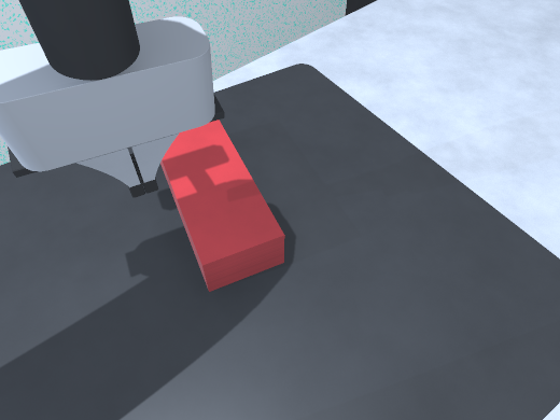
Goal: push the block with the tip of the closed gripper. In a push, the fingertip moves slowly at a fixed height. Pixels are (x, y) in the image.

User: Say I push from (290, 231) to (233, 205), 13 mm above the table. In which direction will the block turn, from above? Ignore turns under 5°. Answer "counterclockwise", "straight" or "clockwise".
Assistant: clockwise
